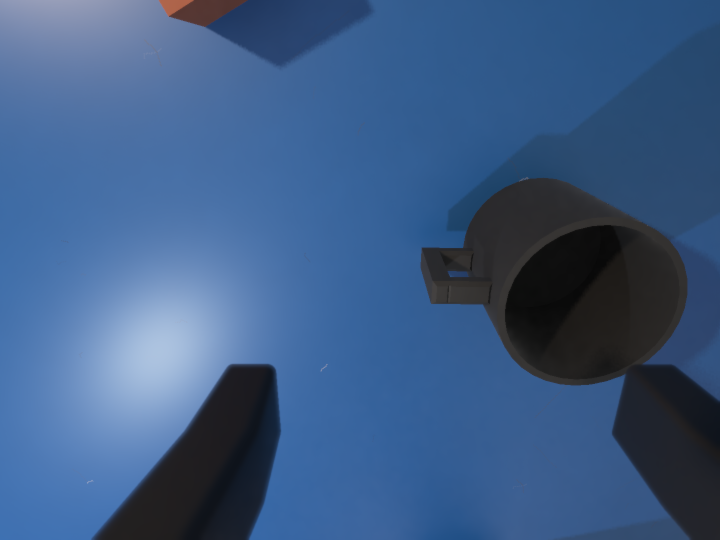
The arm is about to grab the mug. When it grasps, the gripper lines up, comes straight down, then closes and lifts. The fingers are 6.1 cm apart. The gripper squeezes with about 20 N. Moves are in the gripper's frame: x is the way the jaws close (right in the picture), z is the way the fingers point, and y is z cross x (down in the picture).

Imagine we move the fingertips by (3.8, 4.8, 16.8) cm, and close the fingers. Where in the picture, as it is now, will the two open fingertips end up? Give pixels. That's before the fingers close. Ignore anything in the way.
(405, 279) and (520, 279)

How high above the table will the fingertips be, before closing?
3.7 cm

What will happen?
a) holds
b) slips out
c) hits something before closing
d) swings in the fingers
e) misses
a

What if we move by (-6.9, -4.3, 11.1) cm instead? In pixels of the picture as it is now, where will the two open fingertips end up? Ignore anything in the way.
(128, 110) and (297, 109)
